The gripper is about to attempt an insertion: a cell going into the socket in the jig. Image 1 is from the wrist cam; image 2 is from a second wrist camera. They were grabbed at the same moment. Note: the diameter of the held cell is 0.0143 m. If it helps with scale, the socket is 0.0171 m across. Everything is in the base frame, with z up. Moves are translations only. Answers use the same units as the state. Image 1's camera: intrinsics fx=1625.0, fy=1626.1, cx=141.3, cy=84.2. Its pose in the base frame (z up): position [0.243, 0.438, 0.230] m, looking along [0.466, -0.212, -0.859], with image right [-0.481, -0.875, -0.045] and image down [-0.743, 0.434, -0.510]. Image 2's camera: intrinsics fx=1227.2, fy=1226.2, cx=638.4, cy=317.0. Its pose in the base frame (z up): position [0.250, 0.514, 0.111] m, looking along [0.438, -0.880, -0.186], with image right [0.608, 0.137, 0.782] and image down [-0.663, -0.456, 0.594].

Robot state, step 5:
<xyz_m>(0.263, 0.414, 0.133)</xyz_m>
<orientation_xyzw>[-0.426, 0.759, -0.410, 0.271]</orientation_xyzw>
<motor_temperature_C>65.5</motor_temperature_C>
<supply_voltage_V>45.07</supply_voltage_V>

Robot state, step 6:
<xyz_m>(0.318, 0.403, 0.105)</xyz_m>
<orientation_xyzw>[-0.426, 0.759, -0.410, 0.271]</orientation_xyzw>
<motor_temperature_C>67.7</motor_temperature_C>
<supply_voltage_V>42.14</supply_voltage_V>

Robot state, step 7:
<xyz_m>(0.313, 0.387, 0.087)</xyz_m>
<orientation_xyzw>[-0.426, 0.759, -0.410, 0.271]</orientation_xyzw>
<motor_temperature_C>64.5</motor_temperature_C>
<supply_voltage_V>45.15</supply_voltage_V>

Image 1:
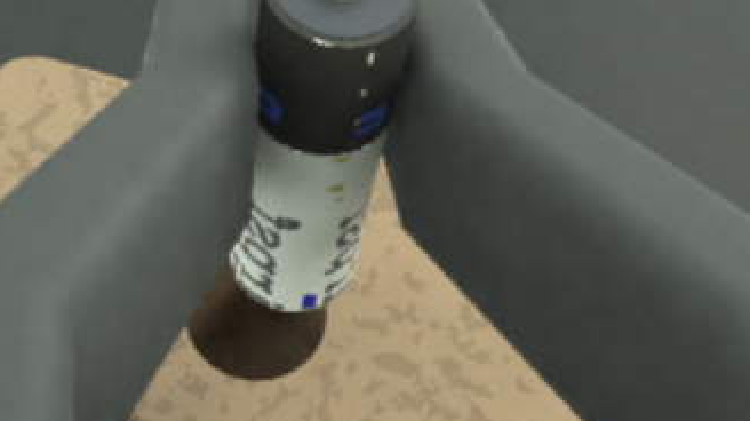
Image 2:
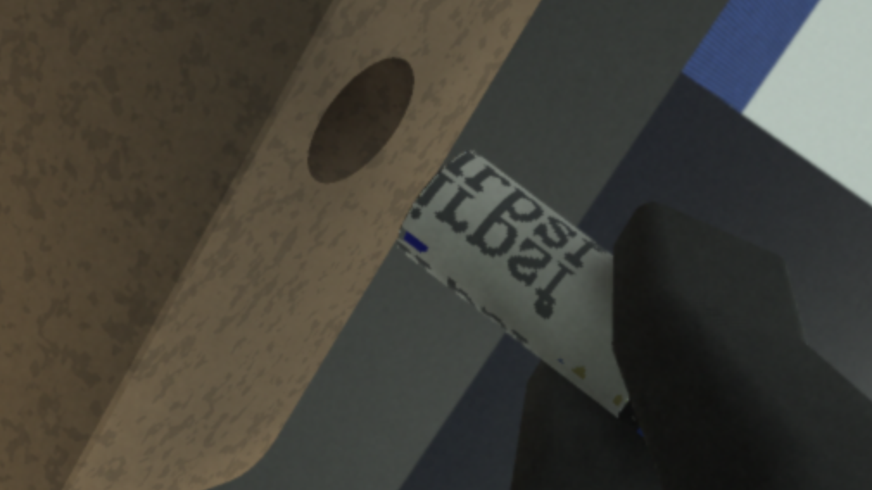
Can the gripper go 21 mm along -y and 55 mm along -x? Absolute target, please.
(0.258, 0.366, 0.087)
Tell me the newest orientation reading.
[-0.426, 0.759, -0.410, 0.271]
